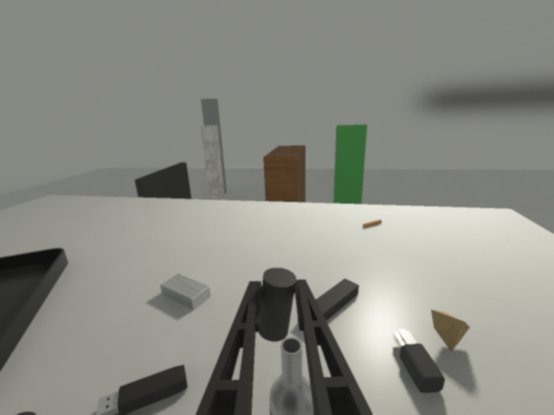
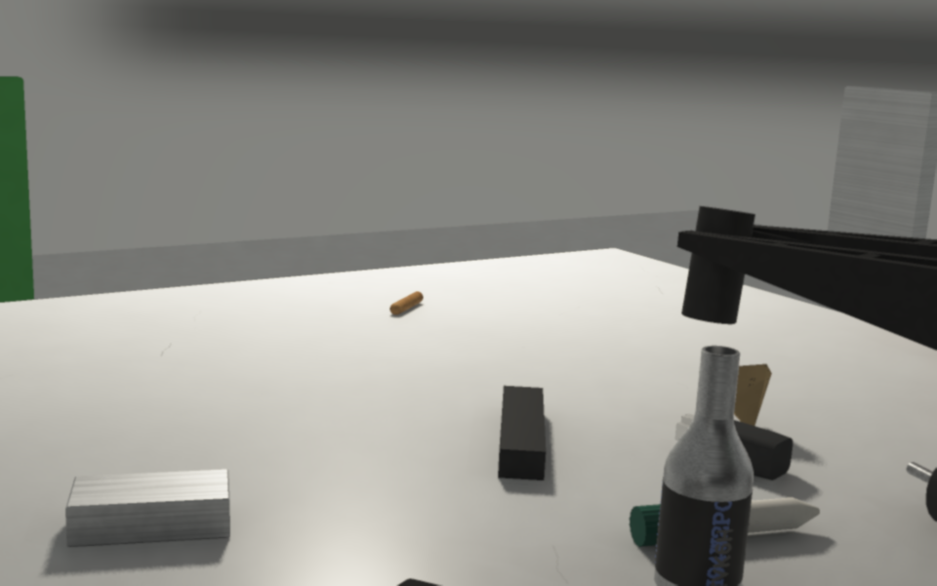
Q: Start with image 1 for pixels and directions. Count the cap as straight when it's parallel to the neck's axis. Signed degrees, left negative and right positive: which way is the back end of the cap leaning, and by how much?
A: +8.1°
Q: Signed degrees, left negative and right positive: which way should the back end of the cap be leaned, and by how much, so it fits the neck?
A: -8.1°
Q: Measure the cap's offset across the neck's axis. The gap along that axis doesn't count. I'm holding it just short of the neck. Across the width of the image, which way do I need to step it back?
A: To the right.
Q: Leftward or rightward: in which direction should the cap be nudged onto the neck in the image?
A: Rightward
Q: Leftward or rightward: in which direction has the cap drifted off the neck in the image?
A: Leftward
